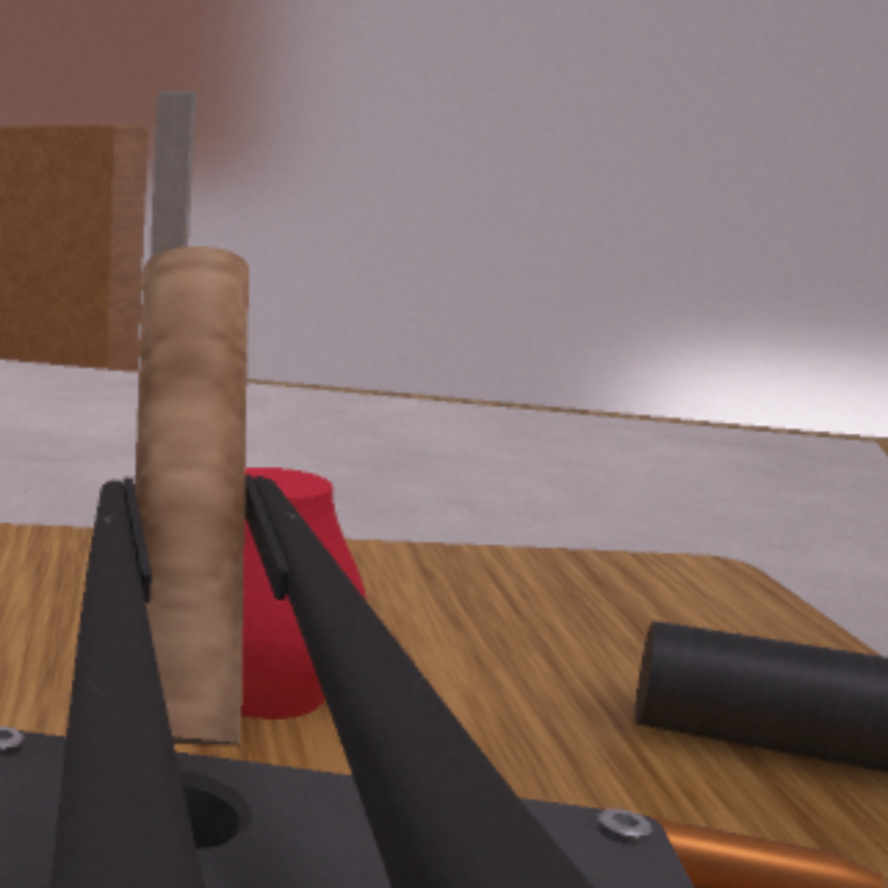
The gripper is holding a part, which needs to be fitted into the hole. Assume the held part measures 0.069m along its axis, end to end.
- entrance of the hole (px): (180, 807)
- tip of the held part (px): (181, 741)
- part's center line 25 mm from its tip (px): (187, 561)
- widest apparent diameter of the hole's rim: 120 px
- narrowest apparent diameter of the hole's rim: 64 px
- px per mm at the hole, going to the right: 7.4
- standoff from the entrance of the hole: 10.3 mm
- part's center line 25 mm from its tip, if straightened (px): (192, 568)
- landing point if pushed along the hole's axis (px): (177, 807)
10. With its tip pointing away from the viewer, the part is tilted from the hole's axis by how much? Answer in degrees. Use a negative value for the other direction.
-32
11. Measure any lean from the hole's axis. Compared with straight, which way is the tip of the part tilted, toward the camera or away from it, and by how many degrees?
Toward the camera, 32°
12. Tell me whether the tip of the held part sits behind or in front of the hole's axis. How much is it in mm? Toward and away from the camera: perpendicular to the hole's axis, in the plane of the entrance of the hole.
behind, 0.1 mm
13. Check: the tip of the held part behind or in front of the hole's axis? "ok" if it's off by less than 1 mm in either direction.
ok
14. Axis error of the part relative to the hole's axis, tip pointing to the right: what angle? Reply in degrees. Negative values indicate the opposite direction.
2
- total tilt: 32°
